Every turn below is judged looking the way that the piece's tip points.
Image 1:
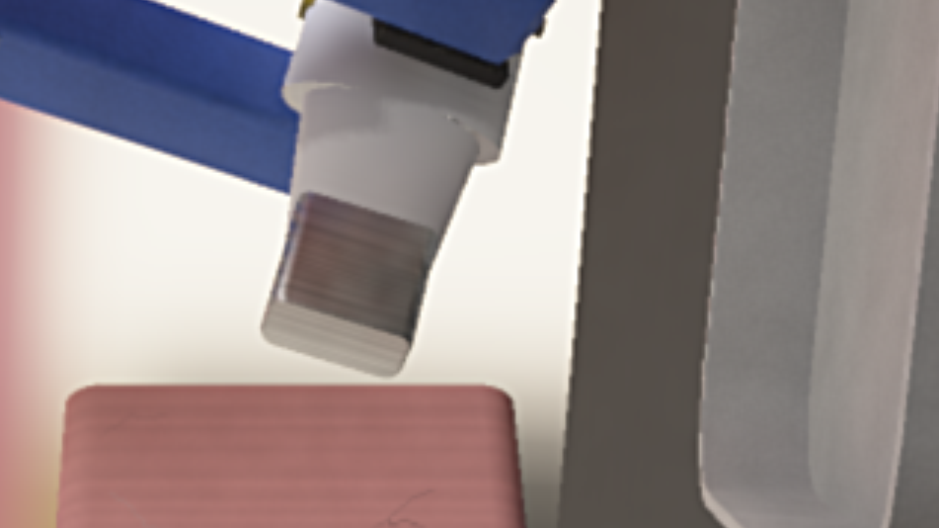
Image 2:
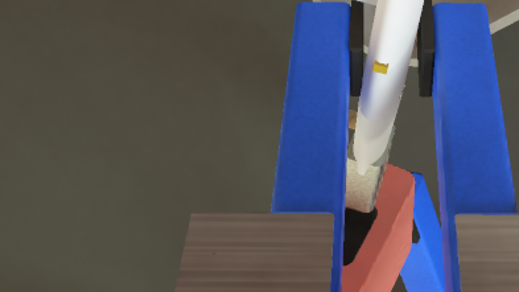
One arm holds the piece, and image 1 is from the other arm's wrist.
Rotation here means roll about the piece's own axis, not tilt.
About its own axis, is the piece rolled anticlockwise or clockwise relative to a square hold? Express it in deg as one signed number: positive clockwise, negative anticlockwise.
12.7
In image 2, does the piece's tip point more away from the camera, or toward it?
Away
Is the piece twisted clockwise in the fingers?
Yes
